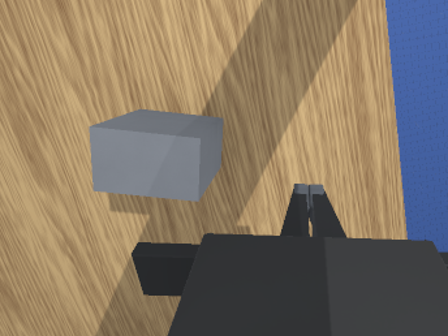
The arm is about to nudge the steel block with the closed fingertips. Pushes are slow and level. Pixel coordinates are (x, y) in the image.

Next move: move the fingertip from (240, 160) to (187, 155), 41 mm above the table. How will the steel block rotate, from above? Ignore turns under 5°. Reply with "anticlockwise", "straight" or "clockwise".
straight

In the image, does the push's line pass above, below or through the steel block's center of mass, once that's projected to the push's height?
Through it

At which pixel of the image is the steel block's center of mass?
(166, 150)

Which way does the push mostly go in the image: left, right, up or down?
left
